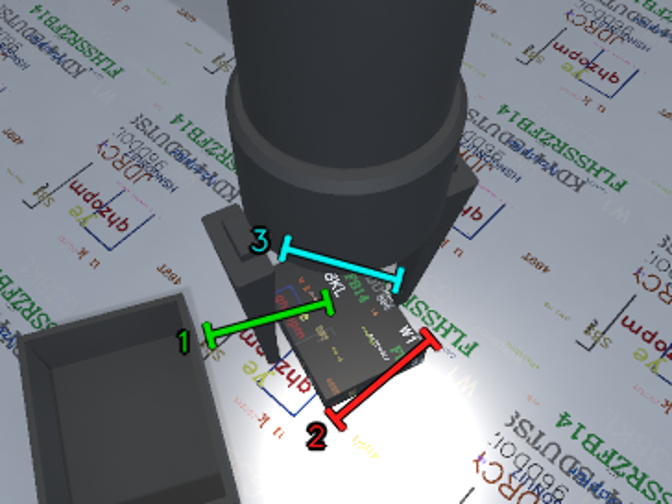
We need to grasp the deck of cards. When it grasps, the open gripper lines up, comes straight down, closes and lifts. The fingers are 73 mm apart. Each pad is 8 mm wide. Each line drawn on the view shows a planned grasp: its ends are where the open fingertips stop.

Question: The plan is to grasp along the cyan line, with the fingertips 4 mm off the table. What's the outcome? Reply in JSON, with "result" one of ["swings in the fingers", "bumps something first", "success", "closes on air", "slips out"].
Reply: {"result": "slips out"}
